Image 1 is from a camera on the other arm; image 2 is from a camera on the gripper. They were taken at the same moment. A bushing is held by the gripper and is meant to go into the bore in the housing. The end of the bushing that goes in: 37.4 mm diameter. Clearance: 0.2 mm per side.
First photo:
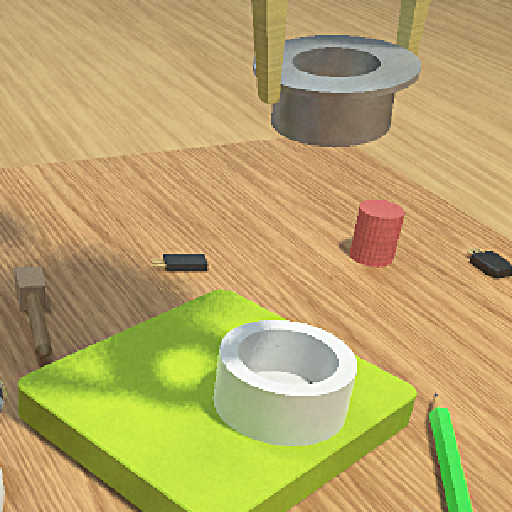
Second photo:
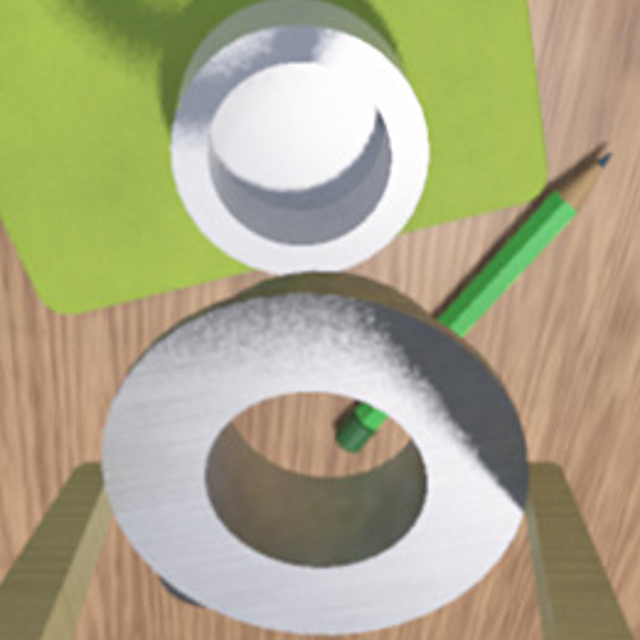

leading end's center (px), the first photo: (330, 122)
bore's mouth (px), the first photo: (288, 355)
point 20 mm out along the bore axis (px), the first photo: (296, 309)
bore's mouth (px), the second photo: (301, 160)
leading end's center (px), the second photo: (325, 397)
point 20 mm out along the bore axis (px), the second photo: (305, 198)
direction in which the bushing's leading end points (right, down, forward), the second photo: [0.00, -0.60, 0.80]
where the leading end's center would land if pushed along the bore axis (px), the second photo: (301, 160)
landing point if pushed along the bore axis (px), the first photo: (288, 355)

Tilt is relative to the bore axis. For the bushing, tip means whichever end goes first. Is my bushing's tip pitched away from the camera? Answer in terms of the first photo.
Yes.

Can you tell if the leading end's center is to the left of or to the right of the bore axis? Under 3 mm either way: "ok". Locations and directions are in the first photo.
ok
